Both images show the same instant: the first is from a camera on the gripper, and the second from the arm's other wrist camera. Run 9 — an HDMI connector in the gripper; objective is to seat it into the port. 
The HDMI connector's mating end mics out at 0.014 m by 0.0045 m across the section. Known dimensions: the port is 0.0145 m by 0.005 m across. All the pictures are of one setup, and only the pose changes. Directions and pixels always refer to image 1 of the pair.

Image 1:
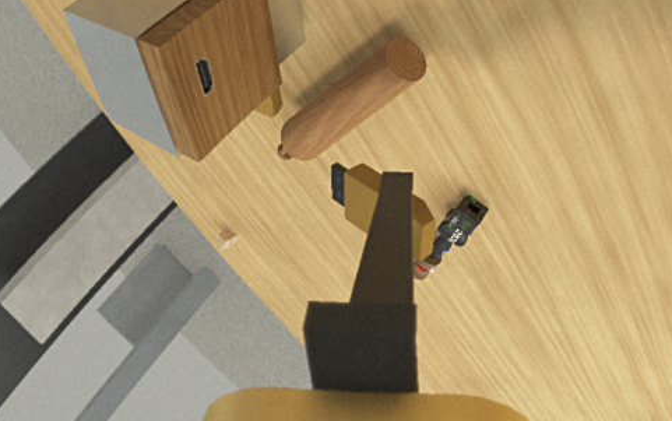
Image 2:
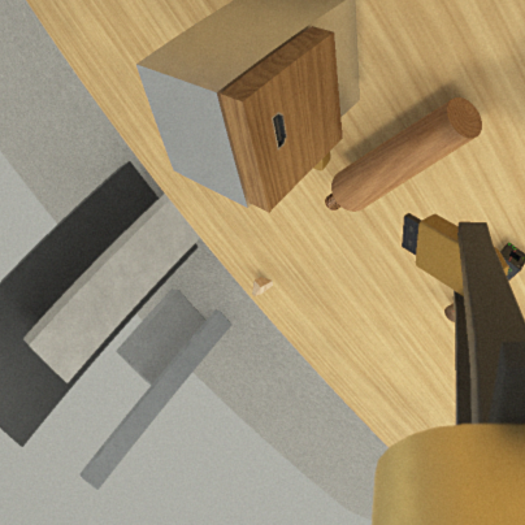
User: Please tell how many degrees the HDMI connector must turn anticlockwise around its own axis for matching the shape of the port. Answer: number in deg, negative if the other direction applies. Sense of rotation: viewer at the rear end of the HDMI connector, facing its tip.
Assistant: 14

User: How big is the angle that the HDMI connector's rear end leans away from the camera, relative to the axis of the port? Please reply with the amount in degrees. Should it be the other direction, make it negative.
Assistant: -14

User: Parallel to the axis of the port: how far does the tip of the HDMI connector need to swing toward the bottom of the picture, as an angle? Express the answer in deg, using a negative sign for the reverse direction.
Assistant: 6

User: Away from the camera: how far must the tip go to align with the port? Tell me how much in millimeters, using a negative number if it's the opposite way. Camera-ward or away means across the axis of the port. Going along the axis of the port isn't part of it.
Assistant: -22.3
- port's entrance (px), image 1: (205, 75)
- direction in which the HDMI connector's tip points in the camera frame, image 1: [-0.72, -0.45, 0.52]
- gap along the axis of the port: 53.3 mm

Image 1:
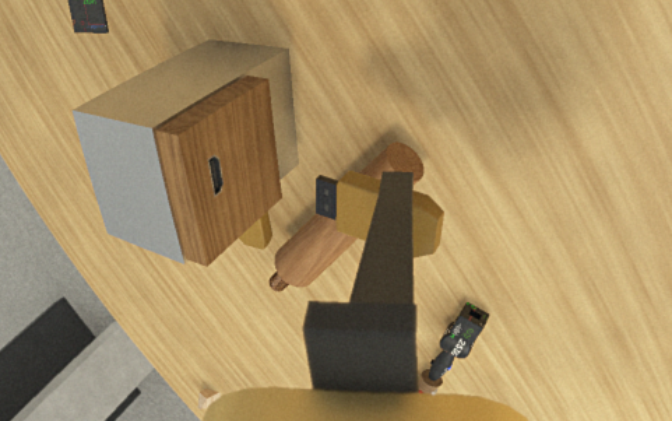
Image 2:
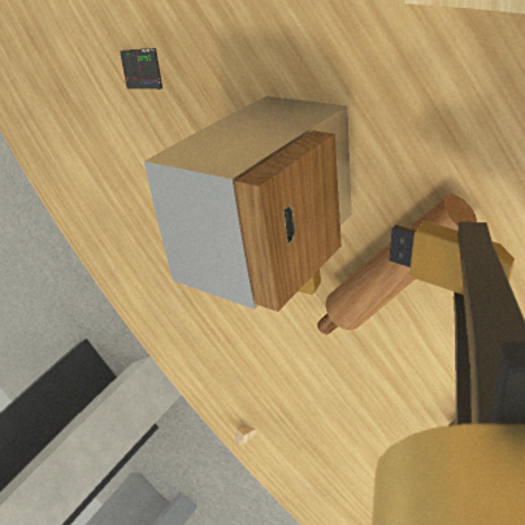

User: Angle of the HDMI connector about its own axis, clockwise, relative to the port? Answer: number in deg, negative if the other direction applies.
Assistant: 0

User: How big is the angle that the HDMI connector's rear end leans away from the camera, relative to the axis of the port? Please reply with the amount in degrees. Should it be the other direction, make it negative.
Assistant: 3

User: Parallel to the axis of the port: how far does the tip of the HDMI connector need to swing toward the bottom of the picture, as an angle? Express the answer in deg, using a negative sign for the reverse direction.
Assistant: 4

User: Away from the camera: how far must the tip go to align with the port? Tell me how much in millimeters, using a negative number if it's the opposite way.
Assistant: -3.8
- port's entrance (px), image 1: (216, 174)
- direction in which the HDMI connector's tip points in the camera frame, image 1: [-0.92, -0.29, 0.27]
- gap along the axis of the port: 40.6 mm

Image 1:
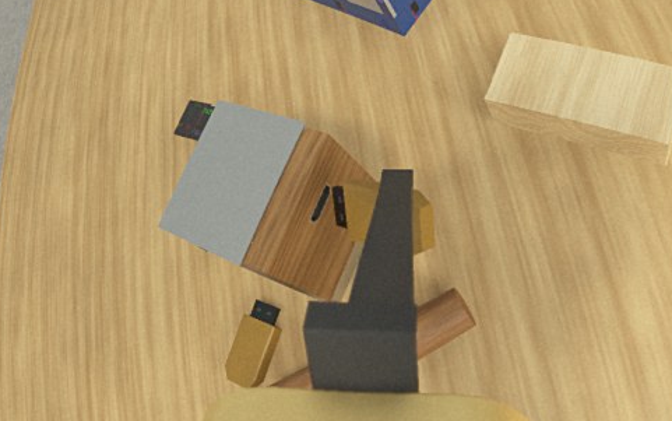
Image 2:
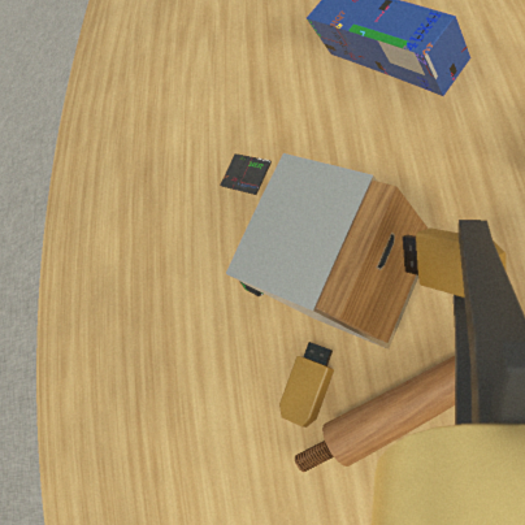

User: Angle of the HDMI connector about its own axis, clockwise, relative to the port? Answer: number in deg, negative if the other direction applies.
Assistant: -40

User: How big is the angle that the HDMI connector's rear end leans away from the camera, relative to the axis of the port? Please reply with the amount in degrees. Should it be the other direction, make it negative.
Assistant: -20

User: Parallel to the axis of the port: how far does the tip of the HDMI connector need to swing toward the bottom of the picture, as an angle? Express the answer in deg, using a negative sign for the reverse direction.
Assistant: -2

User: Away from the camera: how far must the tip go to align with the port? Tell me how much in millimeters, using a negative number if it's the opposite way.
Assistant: 8.3
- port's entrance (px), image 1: (321, 204)
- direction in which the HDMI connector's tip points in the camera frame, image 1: [-0.72, -0.16, 0.68]
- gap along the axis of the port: 12.1 mm

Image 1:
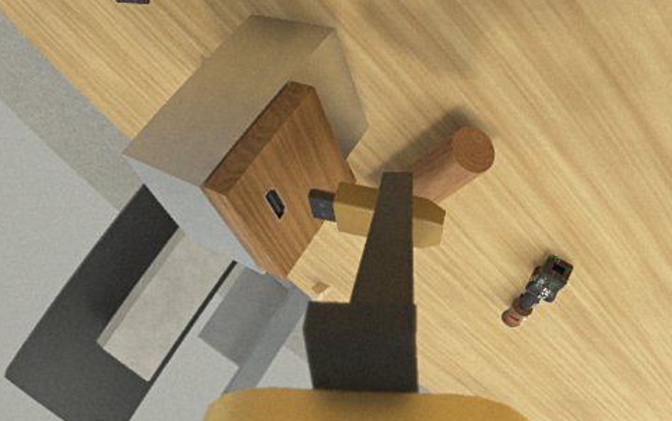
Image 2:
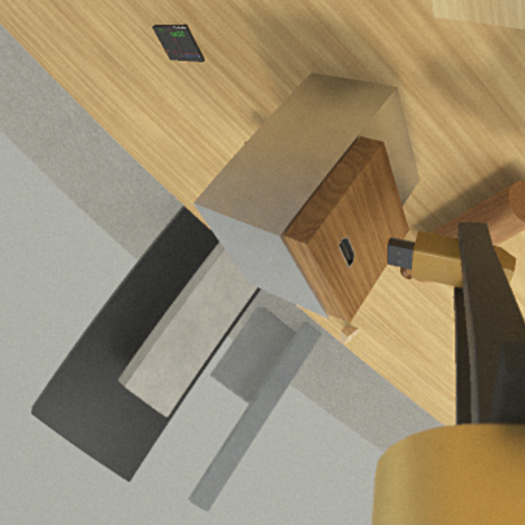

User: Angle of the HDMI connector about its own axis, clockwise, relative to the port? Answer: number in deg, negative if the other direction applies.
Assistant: -3

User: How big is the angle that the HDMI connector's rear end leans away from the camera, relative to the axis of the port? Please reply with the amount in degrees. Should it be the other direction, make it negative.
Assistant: 19

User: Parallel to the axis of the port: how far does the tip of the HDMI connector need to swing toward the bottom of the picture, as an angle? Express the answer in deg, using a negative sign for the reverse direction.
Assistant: -9

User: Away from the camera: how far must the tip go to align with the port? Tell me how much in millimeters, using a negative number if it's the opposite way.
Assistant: 10.2
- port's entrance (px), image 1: (276, 203)
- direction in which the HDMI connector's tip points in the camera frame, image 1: [-0.98, -0.20, 0.07]
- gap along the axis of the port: 21.0 mm
